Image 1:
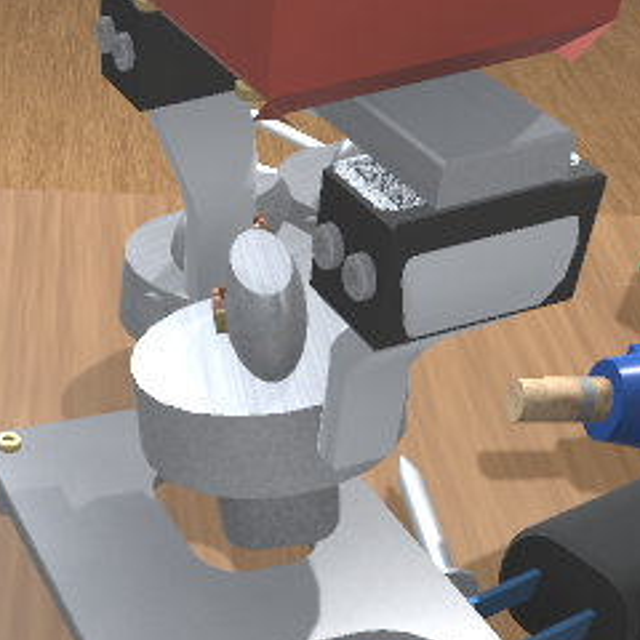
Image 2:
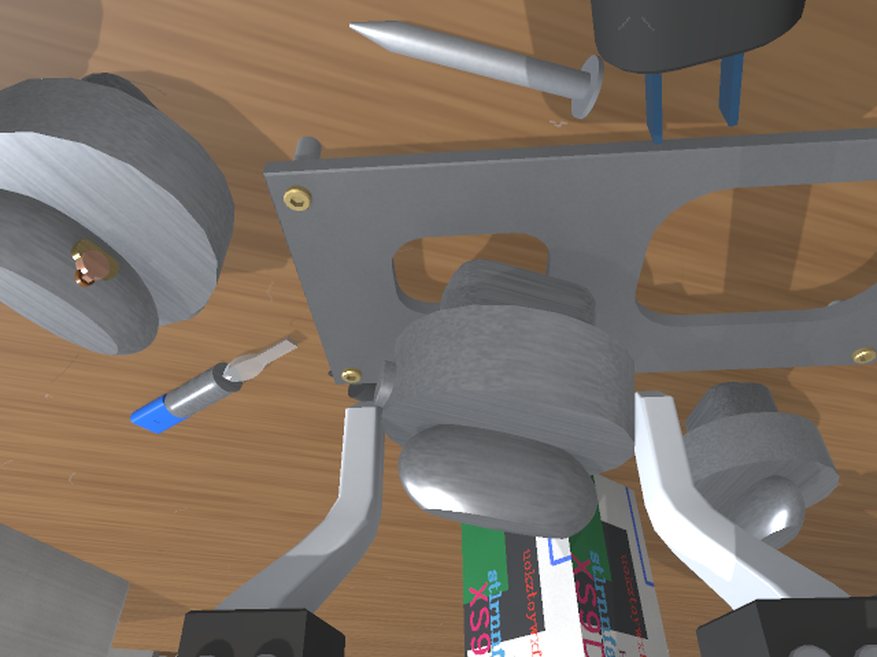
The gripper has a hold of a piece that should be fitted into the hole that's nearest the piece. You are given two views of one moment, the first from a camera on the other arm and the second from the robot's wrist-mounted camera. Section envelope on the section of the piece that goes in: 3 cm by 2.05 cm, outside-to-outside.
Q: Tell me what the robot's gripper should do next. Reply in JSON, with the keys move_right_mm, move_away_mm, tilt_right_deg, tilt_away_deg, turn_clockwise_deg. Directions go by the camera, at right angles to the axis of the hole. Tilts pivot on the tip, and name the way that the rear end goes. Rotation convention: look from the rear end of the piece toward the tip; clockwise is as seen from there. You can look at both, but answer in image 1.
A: {"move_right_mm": -7.3, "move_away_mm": 6.5, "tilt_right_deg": 13, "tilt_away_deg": -2, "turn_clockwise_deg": -20}
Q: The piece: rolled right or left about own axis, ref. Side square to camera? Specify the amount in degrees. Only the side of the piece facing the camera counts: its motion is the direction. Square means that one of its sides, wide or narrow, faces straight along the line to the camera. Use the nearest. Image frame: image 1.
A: Right, 6°
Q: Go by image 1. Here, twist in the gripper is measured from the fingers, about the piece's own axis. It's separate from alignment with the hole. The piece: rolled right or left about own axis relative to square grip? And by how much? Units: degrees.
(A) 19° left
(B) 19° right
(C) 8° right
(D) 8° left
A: A
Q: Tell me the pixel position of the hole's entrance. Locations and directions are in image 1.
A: (232, 511)
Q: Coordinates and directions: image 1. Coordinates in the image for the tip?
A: (274, 502)
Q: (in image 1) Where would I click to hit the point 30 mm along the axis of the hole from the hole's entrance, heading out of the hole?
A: (259, 377)
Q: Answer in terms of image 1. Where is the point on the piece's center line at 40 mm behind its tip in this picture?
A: (262, 299)
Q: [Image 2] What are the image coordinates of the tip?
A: (517, 295)
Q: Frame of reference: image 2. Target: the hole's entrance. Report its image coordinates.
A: (471, 276)
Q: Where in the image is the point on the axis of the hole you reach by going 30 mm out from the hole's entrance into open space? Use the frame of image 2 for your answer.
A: (476, 390)
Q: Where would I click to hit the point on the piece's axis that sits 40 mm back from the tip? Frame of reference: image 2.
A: (499, 485)
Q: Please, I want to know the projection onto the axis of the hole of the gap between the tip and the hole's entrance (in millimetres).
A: 9 mm
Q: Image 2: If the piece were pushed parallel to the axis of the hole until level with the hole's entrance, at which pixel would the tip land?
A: (514, 266)
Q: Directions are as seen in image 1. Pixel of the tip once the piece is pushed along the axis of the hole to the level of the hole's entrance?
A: (266, 538)
